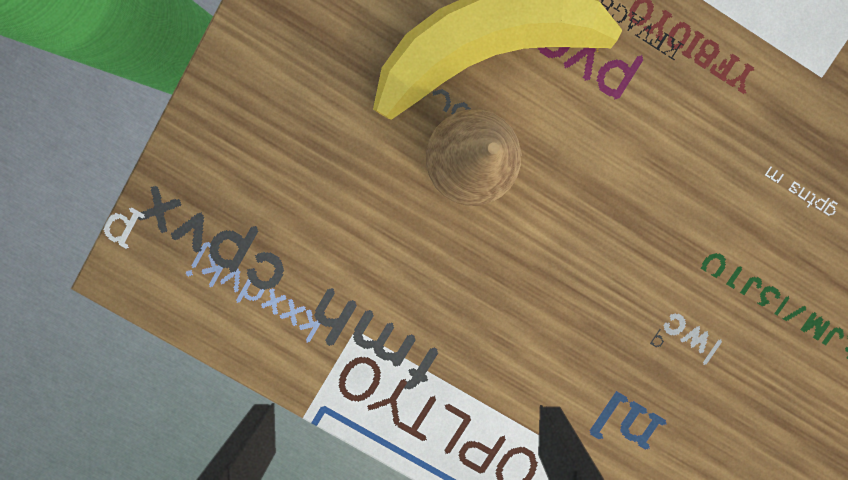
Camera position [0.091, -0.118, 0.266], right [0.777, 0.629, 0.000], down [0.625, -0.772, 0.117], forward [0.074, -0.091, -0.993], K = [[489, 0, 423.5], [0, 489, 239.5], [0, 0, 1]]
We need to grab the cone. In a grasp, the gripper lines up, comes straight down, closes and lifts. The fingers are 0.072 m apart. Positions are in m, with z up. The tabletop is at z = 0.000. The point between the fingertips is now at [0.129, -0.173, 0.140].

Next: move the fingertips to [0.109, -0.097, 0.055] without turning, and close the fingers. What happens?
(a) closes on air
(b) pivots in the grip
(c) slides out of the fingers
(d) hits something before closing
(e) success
e
